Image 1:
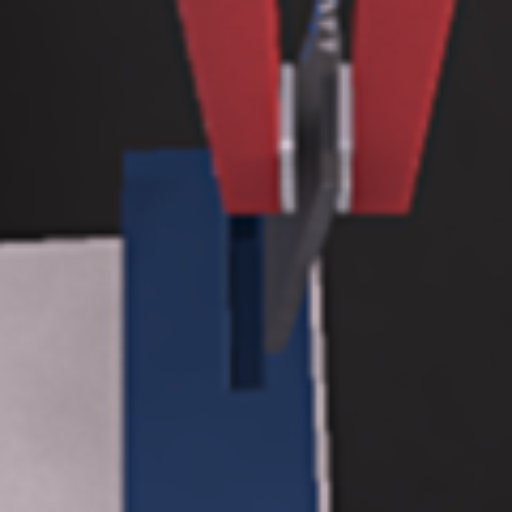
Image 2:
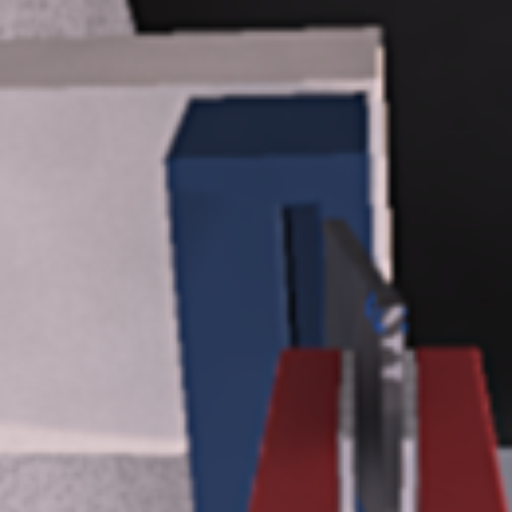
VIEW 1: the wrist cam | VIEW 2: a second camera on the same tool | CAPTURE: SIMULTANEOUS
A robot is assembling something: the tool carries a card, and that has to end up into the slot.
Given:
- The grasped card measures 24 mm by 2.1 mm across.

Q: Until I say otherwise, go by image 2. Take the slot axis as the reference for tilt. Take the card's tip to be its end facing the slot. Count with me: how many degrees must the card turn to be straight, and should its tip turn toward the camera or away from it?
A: 7 degrees, toward the camera.
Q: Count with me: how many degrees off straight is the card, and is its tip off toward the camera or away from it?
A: 7 degrees, away from the camera.
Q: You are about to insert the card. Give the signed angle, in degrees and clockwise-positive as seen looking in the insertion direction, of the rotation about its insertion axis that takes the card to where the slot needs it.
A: -2°
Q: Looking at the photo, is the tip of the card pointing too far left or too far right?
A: It's pointing too far left.
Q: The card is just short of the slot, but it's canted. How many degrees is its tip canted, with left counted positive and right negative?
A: +10°
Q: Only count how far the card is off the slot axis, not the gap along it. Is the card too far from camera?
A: No
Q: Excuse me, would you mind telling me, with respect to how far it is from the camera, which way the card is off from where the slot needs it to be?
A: Too near the camera
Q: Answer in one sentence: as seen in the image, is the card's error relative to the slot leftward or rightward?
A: Its error is rightward.
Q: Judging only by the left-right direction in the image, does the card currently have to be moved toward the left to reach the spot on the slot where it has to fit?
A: Yes
